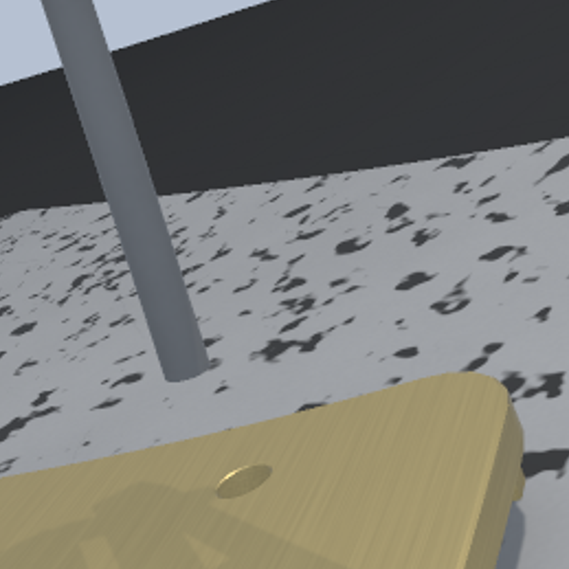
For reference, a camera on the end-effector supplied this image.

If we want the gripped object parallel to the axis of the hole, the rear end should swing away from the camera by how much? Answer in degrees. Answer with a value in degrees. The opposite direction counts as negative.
-1
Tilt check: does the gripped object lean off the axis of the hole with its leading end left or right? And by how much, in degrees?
8° left
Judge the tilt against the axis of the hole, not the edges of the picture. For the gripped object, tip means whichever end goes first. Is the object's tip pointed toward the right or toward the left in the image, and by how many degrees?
Toward the left, 8°
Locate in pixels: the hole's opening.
[243, 480]
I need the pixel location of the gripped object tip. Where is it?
[187, 372]
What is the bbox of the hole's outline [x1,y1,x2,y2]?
[215, 463, 270, 497]
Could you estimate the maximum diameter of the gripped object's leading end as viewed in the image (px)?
48
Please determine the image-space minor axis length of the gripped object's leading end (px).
15
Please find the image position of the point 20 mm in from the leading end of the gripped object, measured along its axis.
[118, 156]
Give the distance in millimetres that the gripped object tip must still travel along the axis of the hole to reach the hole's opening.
11.9 mm
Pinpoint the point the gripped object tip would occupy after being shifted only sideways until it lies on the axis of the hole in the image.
[190, 370]
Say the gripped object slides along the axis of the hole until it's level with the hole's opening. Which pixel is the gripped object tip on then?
[241, 482]
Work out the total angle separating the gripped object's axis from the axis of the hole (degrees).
8
